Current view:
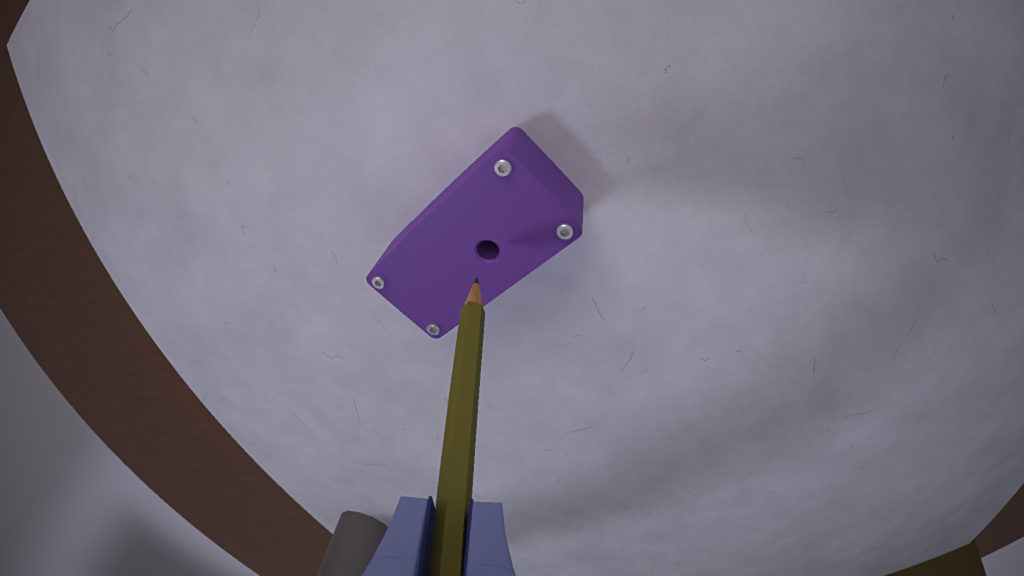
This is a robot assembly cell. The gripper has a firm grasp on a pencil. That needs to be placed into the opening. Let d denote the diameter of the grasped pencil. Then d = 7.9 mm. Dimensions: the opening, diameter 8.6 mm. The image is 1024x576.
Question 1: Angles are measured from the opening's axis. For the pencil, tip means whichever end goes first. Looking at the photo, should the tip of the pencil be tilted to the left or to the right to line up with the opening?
To the right.
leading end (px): (476, 278)
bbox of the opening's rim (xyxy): [476, 241, 498, 261]
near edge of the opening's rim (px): (491, 242)
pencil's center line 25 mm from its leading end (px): (471, 327)
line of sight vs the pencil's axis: 37 degrees
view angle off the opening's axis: 33 degrees
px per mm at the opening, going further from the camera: 2.2
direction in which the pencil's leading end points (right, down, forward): [0.01, -0.61, 0.79]
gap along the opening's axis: 18.9 mm
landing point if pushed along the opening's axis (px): (487, 250)
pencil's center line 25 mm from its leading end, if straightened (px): (459, 324)
